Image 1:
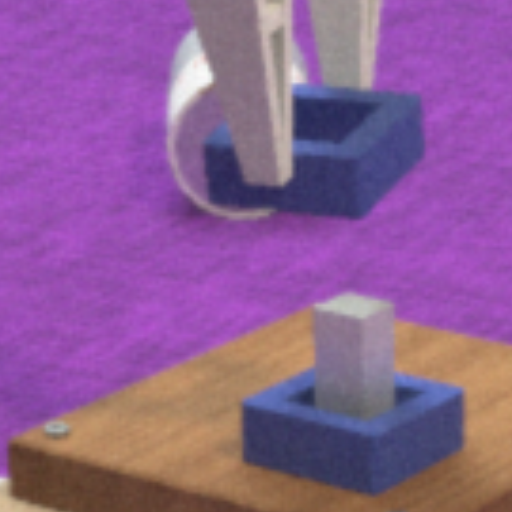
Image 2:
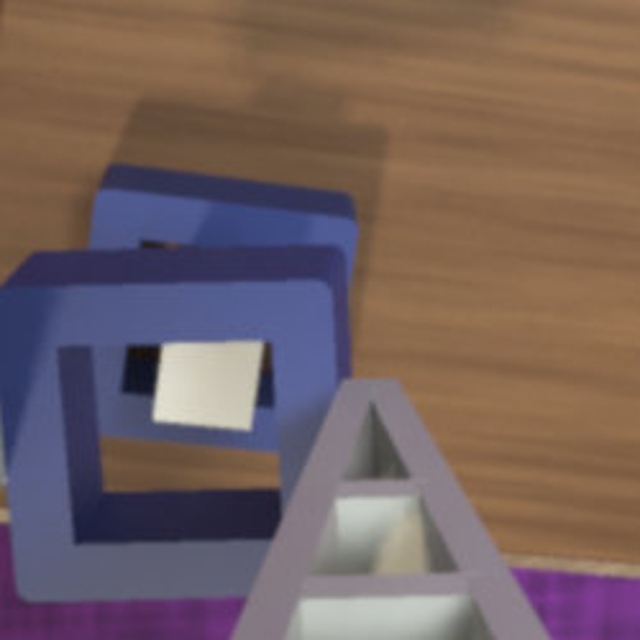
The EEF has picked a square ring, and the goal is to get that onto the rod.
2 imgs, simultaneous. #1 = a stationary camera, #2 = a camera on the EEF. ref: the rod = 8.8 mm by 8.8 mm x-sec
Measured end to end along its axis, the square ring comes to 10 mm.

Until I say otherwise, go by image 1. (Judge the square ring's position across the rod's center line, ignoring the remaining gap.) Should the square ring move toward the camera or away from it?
toward
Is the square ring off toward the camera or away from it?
away
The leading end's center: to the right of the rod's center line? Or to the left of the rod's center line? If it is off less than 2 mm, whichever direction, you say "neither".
left
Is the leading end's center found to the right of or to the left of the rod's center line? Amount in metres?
0.0055 m left
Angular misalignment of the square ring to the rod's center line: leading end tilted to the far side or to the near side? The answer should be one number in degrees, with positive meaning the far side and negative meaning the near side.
7.2
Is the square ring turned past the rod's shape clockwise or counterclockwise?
counterclockwise
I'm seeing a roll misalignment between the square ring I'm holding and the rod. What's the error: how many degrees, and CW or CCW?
11.2° CCW
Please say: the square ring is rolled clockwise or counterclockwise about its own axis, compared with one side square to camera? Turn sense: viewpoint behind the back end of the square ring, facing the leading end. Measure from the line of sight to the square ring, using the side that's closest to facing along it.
clockwise
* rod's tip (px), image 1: (354, 305)
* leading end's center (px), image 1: (318, 179)
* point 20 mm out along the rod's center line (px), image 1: (354, 177)
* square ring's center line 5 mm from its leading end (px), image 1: (315, 148)
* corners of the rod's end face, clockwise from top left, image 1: (313, 307), (346, 292), (394, 303), (361, 318)
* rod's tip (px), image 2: (208, 380)
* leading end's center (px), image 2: (196, 397)
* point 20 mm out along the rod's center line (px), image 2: (200, 471)
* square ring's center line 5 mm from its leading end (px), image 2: (183, 420)
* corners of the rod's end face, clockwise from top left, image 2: (165, 329), (263, 340), (250, 429), (152, 420)
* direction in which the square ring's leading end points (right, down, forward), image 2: [-0.02, -0.23, 0.97]
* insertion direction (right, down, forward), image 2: [-0.17, -0.24, 0.96]
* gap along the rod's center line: 0.0189 m
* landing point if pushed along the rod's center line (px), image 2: (204, 318)
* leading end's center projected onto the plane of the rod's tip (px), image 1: (318, 300)
